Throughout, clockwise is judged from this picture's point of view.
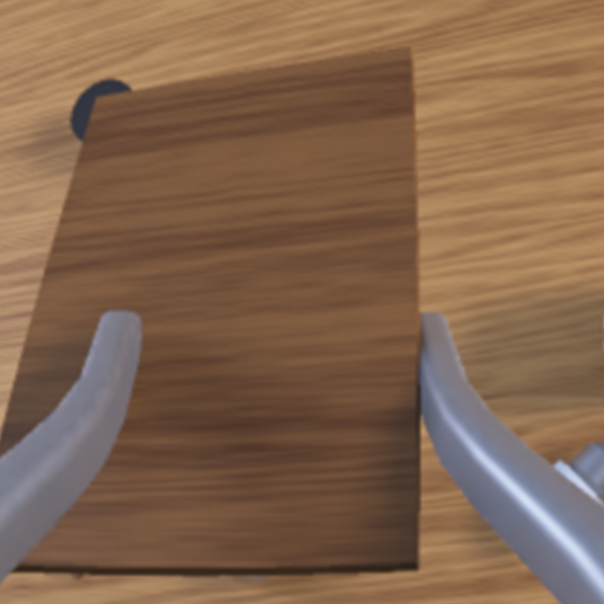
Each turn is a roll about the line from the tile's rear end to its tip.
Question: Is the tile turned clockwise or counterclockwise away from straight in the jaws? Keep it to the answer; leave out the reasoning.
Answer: counterclockwise
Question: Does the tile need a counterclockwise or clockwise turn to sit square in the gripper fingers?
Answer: clockwise
